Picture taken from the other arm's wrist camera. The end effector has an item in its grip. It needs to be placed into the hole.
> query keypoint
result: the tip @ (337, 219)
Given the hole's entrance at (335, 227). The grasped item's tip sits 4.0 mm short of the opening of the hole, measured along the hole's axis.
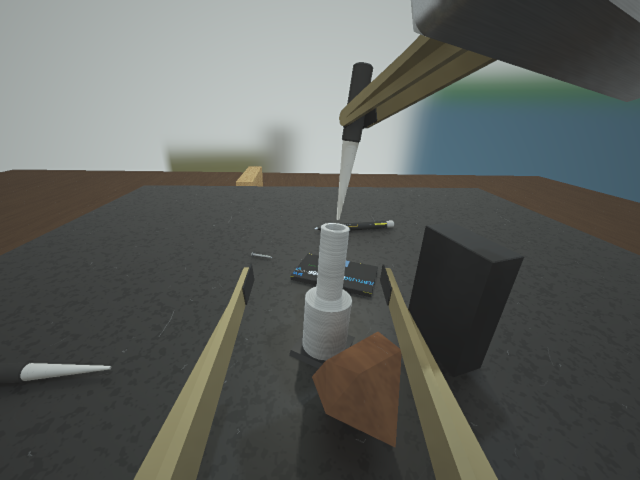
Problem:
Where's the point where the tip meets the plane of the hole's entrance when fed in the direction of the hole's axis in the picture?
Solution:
(337, 224)
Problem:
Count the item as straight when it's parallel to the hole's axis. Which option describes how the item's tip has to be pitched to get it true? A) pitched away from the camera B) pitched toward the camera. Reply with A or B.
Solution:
A
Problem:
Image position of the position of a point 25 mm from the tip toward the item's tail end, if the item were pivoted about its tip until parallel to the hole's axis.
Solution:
(341, 184)
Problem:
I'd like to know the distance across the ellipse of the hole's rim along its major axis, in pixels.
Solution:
21
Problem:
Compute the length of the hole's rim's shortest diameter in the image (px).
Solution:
6
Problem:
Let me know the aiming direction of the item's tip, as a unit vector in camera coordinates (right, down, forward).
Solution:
[-0.14, 0.94, 0.30]
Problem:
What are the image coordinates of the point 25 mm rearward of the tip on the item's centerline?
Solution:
(343, 184)
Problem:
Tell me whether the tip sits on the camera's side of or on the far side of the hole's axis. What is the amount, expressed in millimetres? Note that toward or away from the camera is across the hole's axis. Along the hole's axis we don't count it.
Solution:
Unclear from this view: somewhere between 3 mm to the camera's side and 7 mm to the far side. I'd look again from closer, or from another side.
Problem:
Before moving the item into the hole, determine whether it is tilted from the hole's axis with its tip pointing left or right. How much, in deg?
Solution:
3.7° left
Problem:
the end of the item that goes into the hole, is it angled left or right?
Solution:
left
